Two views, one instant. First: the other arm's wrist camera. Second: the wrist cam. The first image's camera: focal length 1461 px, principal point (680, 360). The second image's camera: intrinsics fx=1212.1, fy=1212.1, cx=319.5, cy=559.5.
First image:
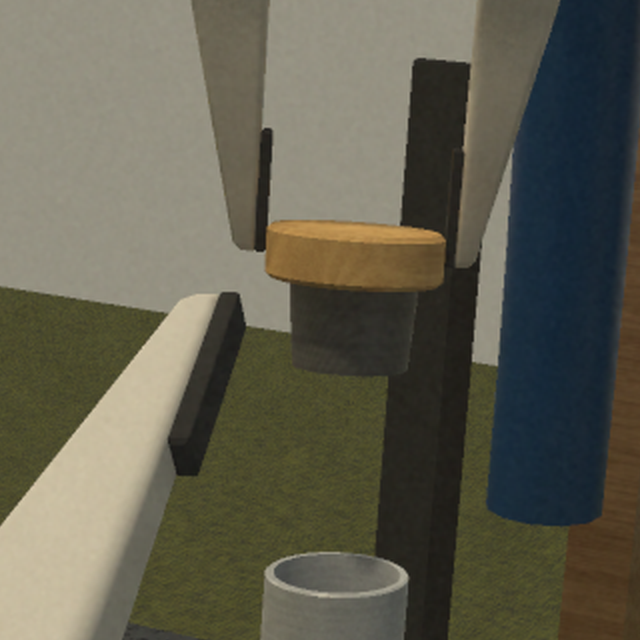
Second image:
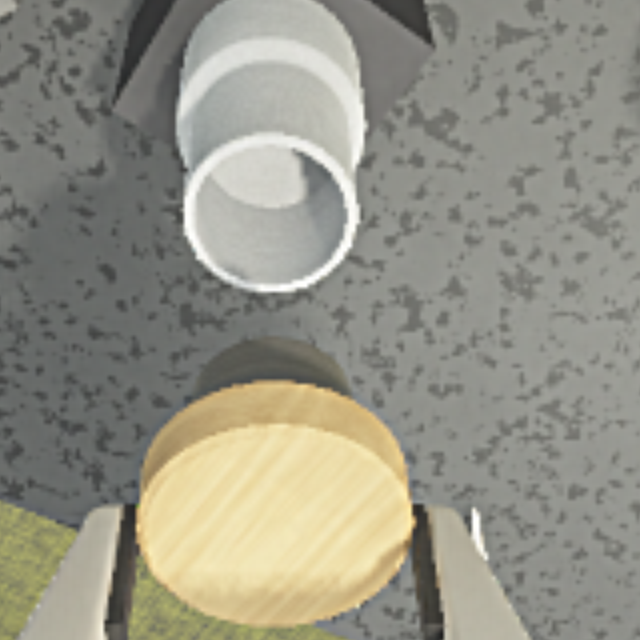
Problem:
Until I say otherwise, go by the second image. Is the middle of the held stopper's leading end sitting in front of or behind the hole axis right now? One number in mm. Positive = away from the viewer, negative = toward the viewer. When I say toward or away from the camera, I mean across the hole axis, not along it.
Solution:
6.0

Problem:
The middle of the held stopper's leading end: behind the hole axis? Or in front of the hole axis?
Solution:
Behind

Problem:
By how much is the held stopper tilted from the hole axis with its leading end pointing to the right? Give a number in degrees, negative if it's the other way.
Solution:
-1
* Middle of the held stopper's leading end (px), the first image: (350, 365)
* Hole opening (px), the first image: (337, 572)
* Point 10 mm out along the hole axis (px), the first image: (341, 523)
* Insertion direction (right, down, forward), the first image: [-0.11, 0.98, 0.15]
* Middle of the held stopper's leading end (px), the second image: (272, 404)
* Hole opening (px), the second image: (270, 218)
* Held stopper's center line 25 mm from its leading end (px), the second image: (275, 528)
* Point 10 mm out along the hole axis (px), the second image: (270, 251)
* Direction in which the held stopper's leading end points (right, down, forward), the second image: [-0.04, -0.70, 0.71]
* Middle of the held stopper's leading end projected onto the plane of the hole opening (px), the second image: (272, 251)
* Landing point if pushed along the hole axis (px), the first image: (335, 563)

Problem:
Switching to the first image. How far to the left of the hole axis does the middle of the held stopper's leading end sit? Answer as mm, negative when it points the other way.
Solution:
0.5
